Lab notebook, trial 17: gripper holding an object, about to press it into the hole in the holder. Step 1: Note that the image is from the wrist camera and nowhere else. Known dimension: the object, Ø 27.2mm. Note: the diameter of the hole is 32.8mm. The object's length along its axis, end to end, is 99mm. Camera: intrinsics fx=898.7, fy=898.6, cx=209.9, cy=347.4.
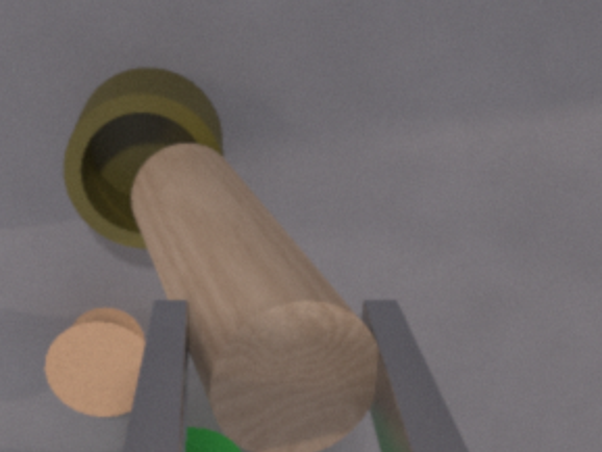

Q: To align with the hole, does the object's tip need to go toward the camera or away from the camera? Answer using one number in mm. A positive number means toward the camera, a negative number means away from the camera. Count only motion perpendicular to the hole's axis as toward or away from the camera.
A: +0.6
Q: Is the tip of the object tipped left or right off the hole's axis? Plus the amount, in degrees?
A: 11° left
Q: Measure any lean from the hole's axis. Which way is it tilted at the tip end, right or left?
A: left
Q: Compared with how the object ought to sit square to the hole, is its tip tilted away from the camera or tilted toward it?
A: Away from the camera
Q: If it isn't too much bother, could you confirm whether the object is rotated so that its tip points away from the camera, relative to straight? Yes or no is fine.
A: Yes
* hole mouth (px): [143, 175]
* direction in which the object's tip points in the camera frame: [-0.20, -0.43, 0.88]
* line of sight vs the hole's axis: 20°
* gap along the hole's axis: 10.1 mm
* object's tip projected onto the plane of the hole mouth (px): [186, 183]
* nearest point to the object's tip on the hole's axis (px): [141, 189]
